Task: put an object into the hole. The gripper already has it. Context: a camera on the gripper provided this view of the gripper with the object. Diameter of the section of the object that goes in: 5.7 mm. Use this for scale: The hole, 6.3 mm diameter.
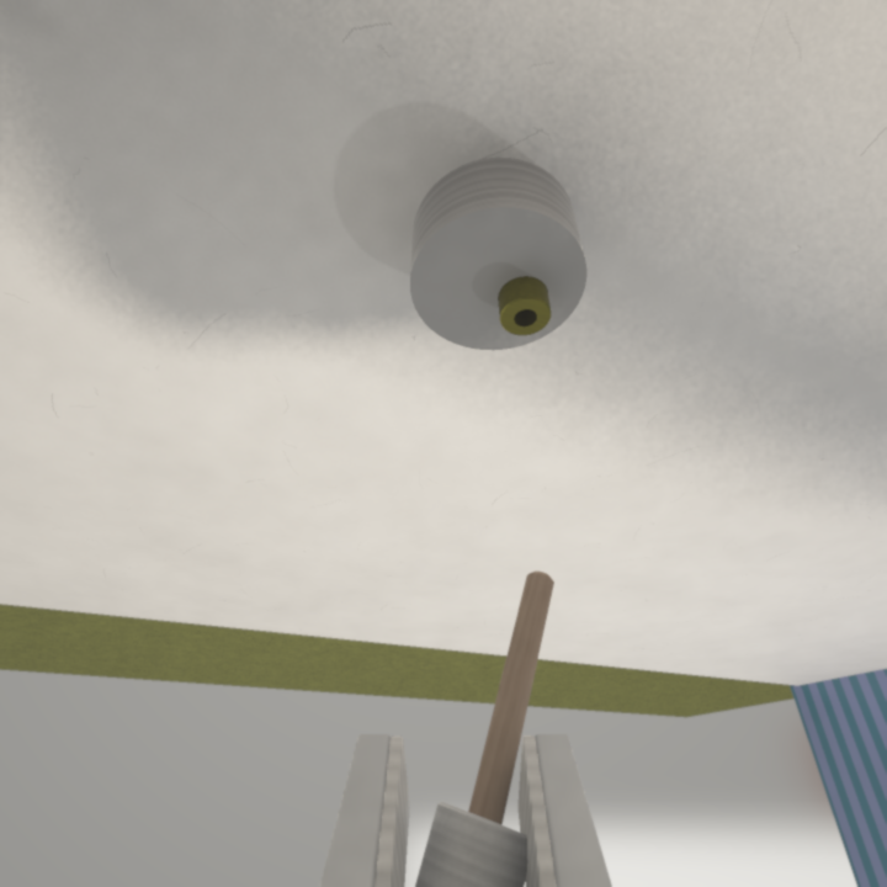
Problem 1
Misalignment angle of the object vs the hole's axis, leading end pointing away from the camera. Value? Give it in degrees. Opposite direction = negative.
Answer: 4

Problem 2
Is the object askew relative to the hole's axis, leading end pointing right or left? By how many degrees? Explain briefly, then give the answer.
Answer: Leading end at x=541, y=575
30 mm back along its center line: x=504, y=733
If it were straight, that would be at x=559, y=743
The difference has a component of 53.0 px left
At about 5.83 px/mm, that's 53.0 / 5.83 = 9.1 mm
Its rear end leans asin(9.1 / 30) = 18° that way, so its leading end points right
So: 18° right

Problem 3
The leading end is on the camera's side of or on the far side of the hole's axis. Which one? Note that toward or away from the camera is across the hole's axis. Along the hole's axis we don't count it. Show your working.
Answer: Leading end at x=541, y=575, hole at x=525, y=318
Gap along the axis ≈ 69.2 mm
Pushed straight in, it lands at x=515, y=333
Its miss has a component of 13.9 px away from the camera
Scale that way ≈ 2.7 px/mm
Offset = 13.9 / 2.7 = 5.1 mm
So: far side
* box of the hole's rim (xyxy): [513, 309, 537, 326]
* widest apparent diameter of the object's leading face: 19 px
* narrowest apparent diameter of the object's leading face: 7 px
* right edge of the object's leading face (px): x=550, y=577
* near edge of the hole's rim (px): x=524, y=309
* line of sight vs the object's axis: 68°
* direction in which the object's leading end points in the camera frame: [0.31, -0.78, 0.54]
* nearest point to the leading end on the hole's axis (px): x=555, y=564
